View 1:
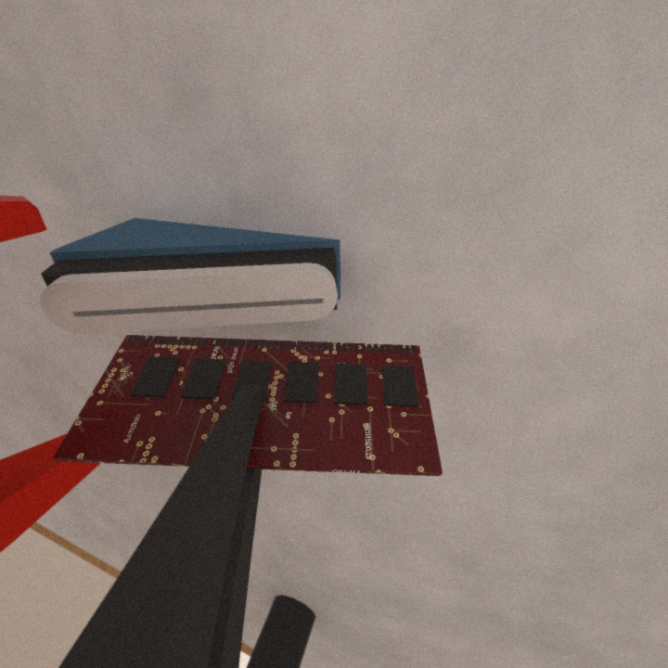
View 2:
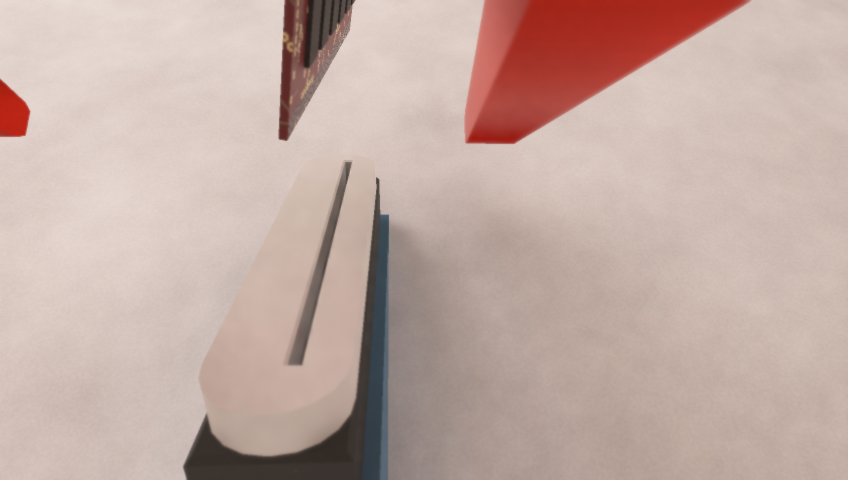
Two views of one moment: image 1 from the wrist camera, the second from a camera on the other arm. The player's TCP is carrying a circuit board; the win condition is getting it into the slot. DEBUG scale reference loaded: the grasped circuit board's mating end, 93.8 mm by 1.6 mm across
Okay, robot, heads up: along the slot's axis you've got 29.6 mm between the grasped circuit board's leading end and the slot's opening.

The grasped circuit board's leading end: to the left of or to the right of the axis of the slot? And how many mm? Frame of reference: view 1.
Right, 26.6 mm
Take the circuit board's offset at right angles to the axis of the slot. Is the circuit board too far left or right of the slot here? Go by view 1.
right
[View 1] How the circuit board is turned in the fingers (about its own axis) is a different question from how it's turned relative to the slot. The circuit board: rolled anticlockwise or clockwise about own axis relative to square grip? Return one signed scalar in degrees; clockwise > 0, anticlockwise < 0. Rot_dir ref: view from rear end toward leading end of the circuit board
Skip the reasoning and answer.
1
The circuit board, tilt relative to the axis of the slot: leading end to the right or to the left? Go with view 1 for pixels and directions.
Right
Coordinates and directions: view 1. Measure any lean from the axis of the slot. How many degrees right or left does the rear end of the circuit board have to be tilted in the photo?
3° right.
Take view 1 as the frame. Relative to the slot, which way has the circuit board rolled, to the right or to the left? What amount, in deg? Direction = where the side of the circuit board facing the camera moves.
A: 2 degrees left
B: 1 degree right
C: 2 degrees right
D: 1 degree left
C
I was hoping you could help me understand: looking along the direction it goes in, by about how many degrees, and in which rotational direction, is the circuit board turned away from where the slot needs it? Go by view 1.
2° clockwise
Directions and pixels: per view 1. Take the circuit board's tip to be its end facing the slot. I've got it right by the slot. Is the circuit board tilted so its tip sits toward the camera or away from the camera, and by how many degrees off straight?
Tip toward the camera, 12°
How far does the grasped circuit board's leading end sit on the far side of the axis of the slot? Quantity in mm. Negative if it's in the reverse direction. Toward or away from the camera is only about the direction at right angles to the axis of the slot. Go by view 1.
-13.0
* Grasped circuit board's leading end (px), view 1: (273, 341)
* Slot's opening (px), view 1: (200, 308)
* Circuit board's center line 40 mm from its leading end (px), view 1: (249, 456)
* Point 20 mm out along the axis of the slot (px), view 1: (188, 337)
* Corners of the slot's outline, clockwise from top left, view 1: (77, 312), (317, 299), (318, 304), (79, 317)
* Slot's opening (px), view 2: (331, 225)
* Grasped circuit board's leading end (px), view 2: (324, 69)
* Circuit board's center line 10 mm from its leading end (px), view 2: (328, 27)
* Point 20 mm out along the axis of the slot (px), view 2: (324, 138)
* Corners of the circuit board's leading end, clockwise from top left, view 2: (344, 31), (348, 32), (290, 136), (281, 134)
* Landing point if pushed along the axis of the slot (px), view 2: (333, 180)
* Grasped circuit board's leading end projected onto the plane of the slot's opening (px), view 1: (276, 297)
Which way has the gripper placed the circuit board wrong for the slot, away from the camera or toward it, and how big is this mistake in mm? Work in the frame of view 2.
Away from the camera, 29.6 mm.
